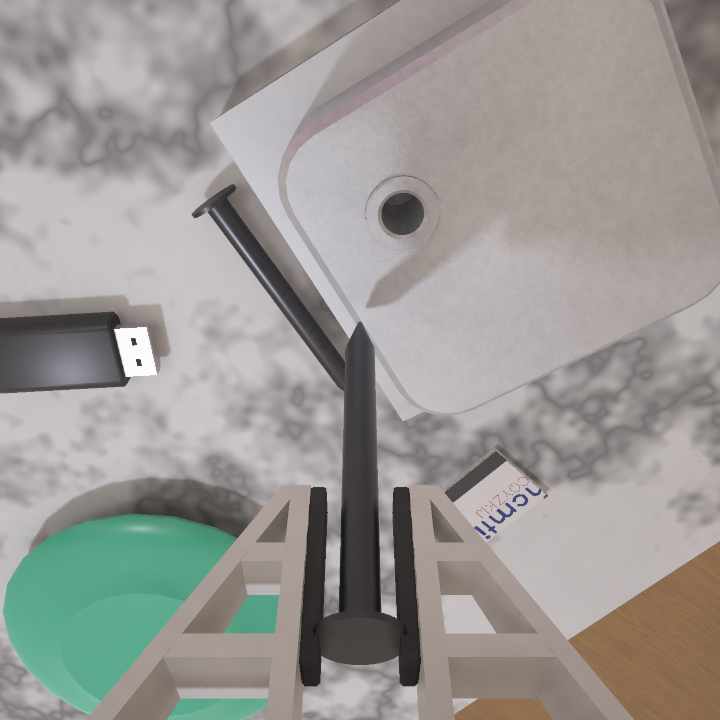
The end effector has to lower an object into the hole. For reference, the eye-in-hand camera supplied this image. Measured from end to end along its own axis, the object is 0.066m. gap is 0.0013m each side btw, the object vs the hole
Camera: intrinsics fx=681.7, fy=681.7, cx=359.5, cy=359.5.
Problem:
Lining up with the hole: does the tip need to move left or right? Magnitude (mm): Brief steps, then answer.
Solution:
Tip at (359, 323), hole at (402, 215)
Gap along the axis ≈ 2.1 mm
Pushed straight in, it lands at (359, 318)
Its miss has a component of 52.3 px left
Scale that way ≈ 5.1 px/mm
Offset = 52.3 / 5.1 = 10.3 mm
Answer: Right, 10.3 mm
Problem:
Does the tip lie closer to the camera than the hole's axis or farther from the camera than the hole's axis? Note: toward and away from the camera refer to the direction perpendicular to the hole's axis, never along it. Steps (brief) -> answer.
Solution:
Tip at (359, 323), hole at (402, 215)
Gap along the axis ≈ 2.1 mm
Pushed straight in, it lands at (359, 318)
Its miss has a component of 98.9 px farther from the camera
Scale that way ≈ 4.83 px/mm
Offset = 98.9 / 4.83 = 20.5 mm
Answer: Farther
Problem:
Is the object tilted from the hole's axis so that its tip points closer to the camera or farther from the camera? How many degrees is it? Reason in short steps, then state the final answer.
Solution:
Tip at (359, 323)
50 mm back along its center line: (359, 533)
If it were straight, that would be at (361, 475)
The difference has a component of 64.3 px farther from the camera
At about 5.63 px/mm, that's 64.3 / 5.63 = 11.4 mm
Its tail end leans asin(11.4 / 50) = 13° that way, so its tip points closer to the camera
Answer: Closer, 13°
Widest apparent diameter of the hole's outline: 43 px
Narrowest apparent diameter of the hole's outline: 42 px
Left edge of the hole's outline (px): (381, 217)
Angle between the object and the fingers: 0°
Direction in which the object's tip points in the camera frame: [0.00, -0.65, 0.76]
